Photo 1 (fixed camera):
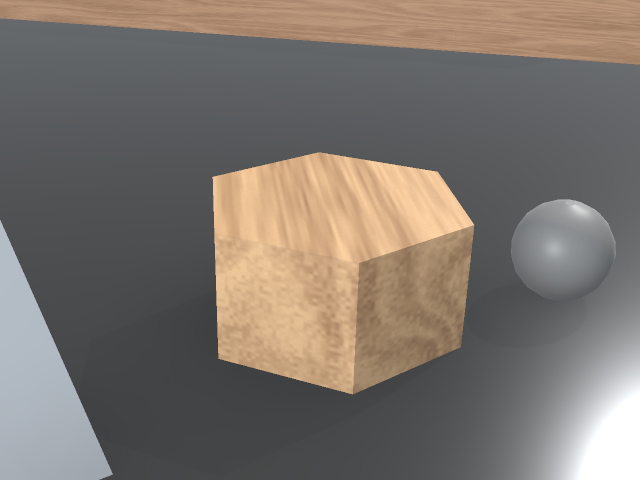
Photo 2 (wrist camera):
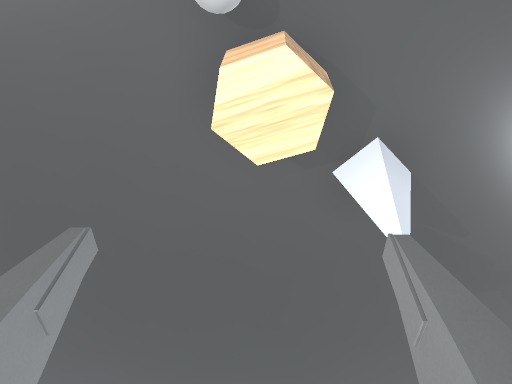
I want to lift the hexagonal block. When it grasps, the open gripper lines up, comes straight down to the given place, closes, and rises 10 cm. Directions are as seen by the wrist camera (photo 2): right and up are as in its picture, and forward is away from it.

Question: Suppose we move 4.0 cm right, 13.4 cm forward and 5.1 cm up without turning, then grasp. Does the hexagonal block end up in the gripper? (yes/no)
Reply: no

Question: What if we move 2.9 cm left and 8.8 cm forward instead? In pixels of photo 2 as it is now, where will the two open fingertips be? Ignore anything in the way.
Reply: (109, 219) and (280, 223)

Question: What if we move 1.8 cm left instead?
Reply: (43, 238) and (331, 245)

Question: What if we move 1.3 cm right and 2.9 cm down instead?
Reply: (132, 323) and (423, 331)

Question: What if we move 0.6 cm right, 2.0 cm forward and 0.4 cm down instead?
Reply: (132, 241) and (382, 247)

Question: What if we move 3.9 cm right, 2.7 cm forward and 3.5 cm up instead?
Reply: (215, 147) and (456, 150)

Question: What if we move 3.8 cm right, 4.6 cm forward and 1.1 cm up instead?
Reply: (219, 203) and (434, 207)
